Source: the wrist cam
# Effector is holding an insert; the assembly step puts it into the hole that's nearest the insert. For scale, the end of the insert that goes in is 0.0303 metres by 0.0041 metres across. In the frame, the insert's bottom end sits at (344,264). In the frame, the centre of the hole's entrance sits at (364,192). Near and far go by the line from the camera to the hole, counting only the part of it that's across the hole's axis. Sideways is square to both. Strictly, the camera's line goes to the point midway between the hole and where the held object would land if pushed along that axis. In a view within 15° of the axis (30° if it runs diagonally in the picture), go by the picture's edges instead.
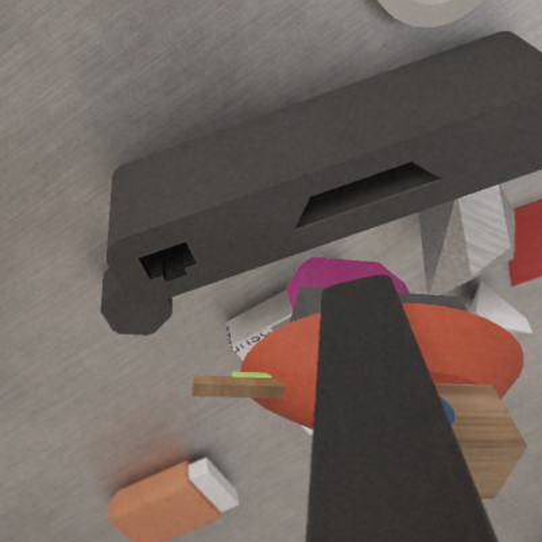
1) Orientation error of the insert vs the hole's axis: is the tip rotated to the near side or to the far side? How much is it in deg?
0°

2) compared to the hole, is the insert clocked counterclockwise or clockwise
clockwise

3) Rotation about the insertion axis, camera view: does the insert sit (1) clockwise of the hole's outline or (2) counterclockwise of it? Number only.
1

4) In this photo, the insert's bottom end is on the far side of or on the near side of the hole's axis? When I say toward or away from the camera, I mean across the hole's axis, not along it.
Far side

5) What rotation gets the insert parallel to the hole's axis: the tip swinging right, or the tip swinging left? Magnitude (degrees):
0°

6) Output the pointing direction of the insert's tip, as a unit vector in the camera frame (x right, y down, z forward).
[-0.17, -0.56, 0.81]

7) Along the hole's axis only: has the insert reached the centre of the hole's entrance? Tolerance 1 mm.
No

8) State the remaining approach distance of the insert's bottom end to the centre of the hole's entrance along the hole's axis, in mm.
13.4 mm

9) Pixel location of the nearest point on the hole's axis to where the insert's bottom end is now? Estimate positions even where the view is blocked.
(380,223)

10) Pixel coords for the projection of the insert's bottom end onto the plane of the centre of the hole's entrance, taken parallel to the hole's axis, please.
(330,232)
